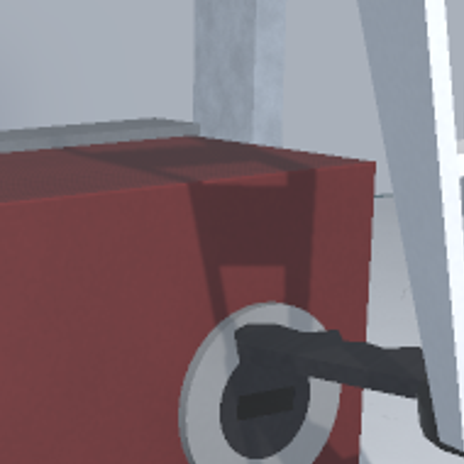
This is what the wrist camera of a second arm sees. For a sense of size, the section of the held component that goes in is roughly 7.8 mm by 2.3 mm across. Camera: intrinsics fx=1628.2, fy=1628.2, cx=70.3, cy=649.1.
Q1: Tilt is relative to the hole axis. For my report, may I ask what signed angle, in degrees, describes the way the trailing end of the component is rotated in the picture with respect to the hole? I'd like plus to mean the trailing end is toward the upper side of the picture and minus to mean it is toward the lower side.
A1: +4°

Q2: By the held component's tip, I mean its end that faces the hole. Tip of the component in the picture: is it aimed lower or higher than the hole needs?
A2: lower

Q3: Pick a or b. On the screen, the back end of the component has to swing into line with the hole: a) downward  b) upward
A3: a

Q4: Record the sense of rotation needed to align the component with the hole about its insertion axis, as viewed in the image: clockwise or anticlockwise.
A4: clockwise

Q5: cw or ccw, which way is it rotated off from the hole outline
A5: ccw

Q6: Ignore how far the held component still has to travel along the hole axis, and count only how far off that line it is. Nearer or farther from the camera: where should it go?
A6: farther

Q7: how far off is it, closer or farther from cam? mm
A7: closer, 7.1 mm

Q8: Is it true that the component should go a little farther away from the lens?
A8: Yes

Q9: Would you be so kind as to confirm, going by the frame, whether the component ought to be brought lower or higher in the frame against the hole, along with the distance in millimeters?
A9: Lower, 6.6 mm

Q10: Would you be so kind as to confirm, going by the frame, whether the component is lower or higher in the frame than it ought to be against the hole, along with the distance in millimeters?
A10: Higher, 6.6 mm

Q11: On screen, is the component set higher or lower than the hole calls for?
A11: higher

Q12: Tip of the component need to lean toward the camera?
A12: No

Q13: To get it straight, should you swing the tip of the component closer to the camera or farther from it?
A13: farther
